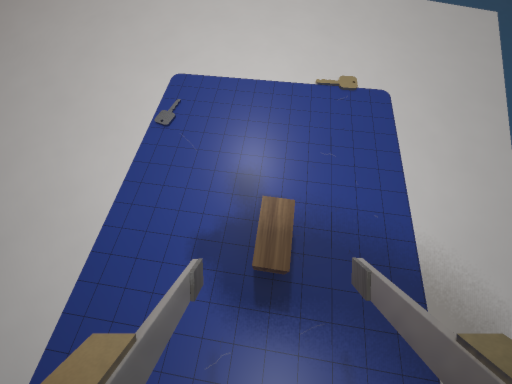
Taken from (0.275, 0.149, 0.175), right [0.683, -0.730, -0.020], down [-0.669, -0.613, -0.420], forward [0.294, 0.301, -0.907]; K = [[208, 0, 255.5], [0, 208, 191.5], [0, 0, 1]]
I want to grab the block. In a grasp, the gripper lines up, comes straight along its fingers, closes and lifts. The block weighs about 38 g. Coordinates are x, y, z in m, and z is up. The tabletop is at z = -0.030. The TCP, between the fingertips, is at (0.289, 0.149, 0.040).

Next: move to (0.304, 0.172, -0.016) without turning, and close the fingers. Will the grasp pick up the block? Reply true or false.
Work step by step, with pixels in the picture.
Open fingertips: (214, 244) and (312, 243)
Their height above the table: 0.014 m
Way in: clear.
The fingers overlap it by 0.032 m from their tips.
Width at the pads: 0.032 m
Once gripped, the pads press on it head-on.
Weight: about 38 g
Center of mass: (273, 235)
The pads can hold that.
Answer: true
